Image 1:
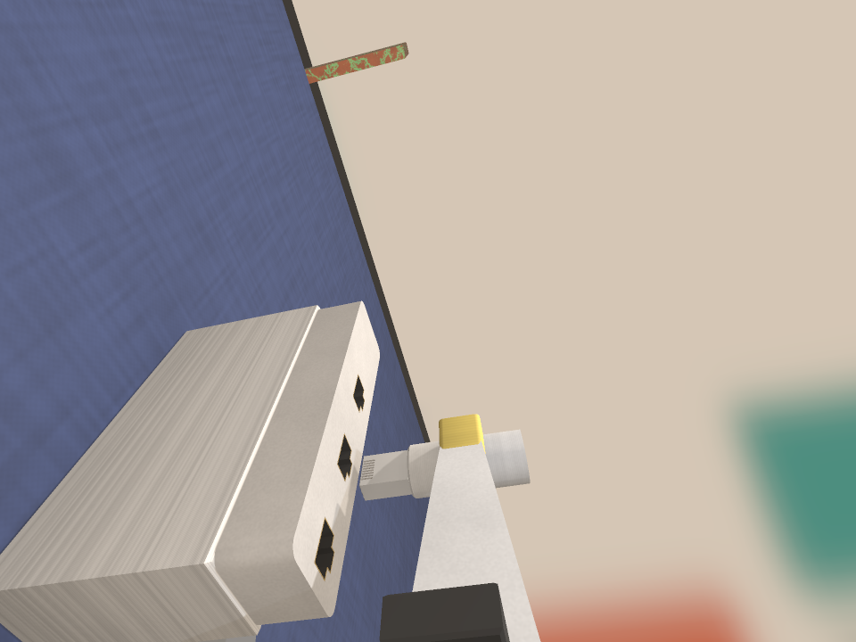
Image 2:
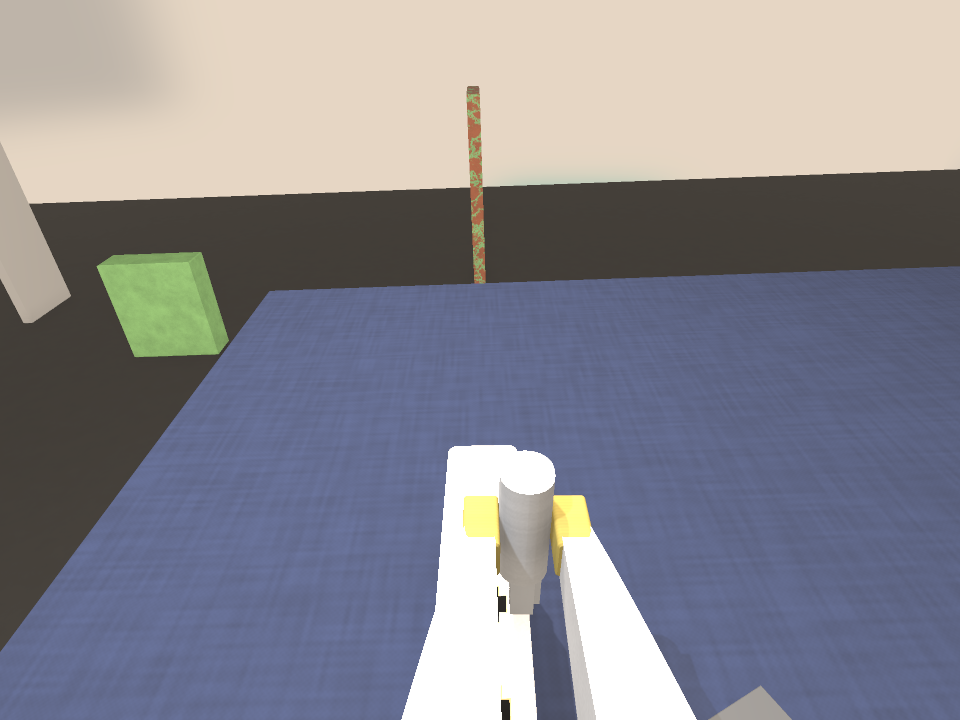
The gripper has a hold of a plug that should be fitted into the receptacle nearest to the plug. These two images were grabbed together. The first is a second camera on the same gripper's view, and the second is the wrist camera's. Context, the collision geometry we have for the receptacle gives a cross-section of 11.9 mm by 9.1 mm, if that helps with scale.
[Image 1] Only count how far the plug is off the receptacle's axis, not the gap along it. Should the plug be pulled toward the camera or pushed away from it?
pulled

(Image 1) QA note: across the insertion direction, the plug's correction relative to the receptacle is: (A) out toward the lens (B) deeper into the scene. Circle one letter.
A

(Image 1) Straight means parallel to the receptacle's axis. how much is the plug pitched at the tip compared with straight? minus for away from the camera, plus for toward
+2°

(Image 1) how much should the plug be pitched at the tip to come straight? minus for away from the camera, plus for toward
-2°

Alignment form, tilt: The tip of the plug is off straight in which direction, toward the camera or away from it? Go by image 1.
The tip is off straight by 2° toward the camera.

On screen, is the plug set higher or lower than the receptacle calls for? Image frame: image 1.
lower

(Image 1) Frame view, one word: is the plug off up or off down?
down
